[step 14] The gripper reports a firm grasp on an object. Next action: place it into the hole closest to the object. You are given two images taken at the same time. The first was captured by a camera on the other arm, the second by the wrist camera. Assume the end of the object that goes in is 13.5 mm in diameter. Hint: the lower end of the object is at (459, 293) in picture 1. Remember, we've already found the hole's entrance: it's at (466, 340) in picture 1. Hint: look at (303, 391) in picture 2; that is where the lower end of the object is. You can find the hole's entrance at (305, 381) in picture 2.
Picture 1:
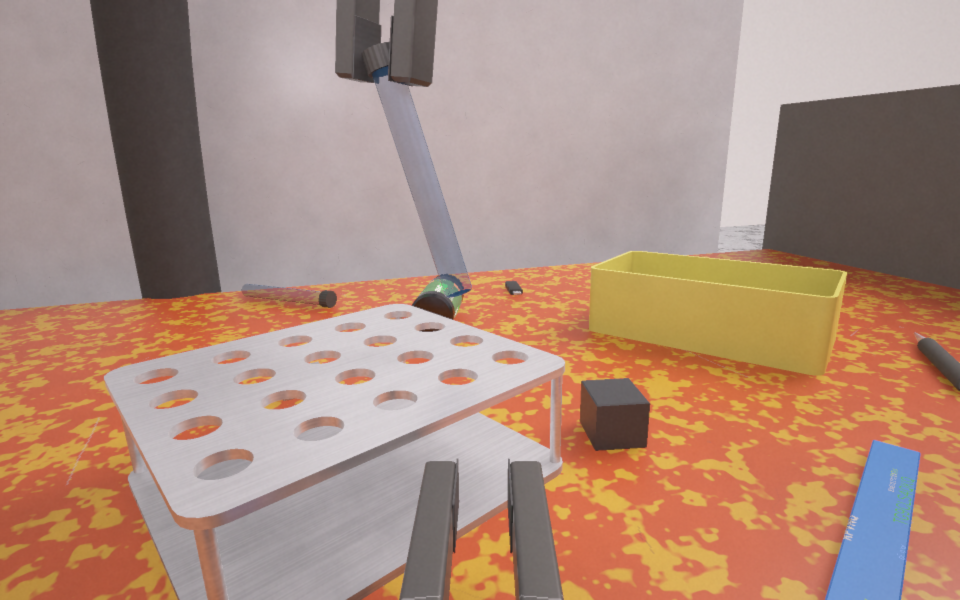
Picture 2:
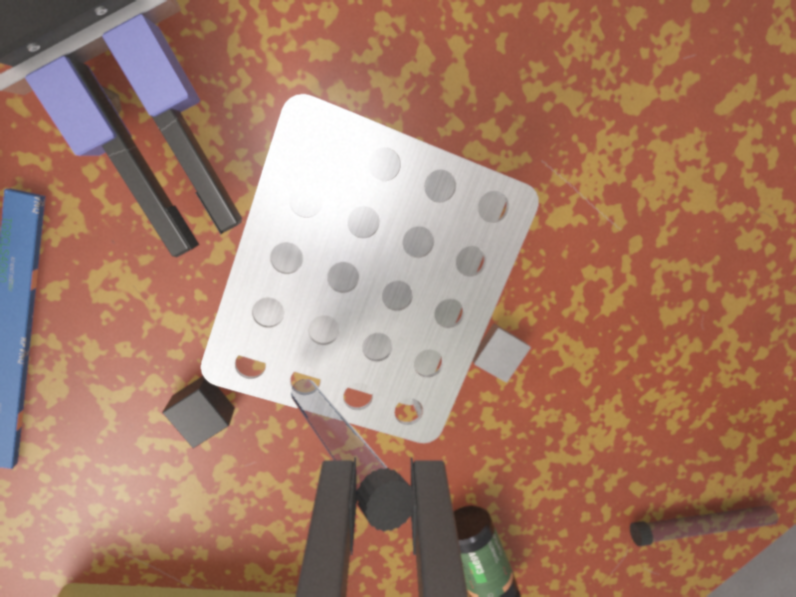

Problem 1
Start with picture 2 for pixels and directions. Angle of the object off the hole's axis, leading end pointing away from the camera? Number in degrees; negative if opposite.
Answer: 6.1

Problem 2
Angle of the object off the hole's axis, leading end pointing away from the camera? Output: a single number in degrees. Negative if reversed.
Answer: 6.1

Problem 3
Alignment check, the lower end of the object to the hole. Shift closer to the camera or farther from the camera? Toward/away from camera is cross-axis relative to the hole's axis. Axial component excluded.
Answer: Farther

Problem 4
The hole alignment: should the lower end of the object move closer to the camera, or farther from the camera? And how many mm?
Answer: Farther, 6 mm

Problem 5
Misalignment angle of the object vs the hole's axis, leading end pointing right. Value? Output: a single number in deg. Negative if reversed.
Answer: -15.1

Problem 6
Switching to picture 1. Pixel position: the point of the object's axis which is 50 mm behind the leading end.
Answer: (425, 189)

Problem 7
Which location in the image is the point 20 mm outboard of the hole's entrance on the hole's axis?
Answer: (465, 301)

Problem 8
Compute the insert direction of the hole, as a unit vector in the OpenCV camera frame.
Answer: [0.02, 0.96, 0.28]

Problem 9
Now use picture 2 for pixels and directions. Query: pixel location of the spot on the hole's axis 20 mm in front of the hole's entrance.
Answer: (304, 397)

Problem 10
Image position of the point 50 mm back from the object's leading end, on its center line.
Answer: (333, 430)

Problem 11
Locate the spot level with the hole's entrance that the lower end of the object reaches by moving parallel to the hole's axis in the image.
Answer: (304, 371)

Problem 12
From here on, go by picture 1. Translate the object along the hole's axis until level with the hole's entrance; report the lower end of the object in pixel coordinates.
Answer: (460, 344)

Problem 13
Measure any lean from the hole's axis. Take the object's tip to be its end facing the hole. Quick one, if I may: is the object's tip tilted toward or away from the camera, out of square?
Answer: Toward

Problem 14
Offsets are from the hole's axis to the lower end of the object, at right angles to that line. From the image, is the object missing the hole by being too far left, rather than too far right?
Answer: Yes

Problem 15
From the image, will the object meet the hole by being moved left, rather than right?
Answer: No
